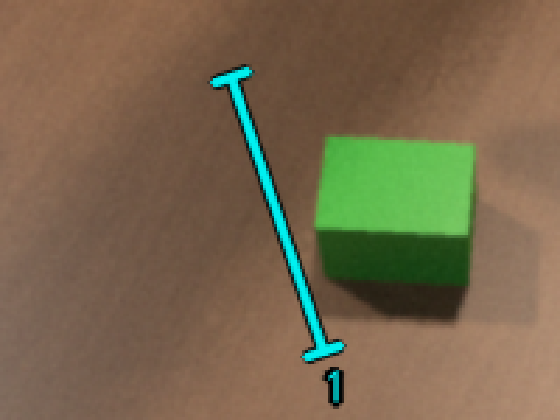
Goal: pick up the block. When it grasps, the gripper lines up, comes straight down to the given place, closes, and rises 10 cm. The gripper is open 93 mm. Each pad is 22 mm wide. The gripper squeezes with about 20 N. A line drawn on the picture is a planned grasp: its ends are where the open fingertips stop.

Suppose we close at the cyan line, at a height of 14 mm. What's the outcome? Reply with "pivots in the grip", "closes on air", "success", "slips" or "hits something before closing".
slips
